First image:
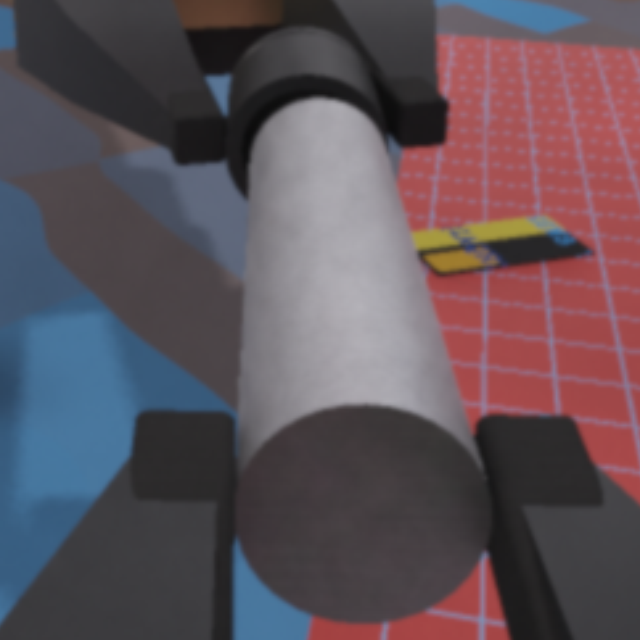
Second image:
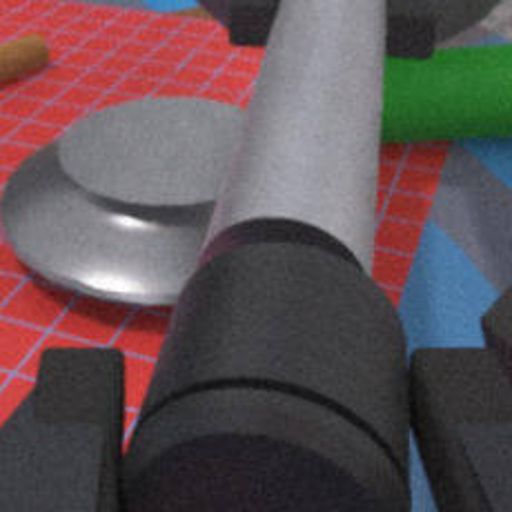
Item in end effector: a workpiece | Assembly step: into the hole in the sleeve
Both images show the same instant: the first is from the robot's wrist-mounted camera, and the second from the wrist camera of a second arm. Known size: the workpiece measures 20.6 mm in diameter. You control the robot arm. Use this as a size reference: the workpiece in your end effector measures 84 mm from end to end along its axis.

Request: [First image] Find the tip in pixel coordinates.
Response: x=318, y=163
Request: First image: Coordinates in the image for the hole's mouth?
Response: x=306, y=150
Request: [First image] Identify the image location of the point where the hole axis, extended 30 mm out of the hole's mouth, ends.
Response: x=316, y=239
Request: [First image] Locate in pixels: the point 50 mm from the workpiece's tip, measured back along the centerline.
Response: x=337, y=319
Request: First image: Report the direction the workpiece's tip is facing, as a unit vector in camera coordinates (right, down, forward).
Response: [0.05, -0.26, 0.96]
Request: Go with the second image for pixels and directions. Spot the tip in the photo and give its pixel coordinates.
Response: x=281, y=289
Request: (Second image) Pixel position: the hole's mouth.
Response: x=286, y=343
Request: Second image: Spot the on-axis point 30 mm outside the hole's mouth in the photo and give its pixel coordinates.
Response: x=307, y=205
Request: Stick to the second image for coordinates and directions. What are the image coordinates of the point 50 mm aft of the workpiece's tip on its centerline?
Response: x=317, y=92
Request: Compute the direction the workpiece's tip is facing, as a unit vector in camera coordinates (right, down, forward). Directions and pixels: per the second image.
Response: [-0.22, 0.43, -0.87]
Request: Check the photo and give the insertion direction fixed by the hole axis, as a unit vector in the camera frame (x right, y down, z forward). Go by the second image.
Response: [-0.21, 0.37, -0.91]
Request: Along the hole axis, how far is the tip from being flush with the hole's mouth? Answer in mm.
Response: 8.0 mm
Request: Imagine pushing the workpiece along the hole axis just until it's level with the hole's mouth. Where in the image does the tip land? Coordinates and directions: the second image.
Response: x=273, y=331
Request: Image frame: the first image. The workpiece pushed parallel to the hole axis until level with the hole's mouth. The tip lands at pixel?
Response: x=315, y=143
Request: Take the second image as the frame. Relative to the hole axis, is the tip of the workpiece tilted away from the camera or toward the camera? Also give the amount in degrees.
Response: away, 4°
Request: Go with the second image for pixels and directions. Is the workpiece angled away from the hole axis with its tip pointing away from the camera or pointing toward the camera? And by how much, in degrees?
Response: away, 4°
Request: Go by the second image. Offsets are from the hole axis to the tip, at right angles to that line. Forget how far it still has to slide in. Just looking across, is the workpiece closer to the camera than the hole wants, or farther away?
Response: closer
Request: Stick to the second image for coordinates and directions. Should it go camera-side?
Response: No.
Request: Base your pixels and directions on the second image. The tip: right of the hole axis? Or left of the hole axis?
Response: left
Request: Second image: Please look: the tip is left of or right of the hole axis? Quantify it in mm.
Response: left, 1.5 mm
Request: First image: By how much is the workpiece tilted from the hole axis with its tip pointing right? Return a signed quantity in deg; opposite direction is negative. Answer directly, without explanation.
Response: 0
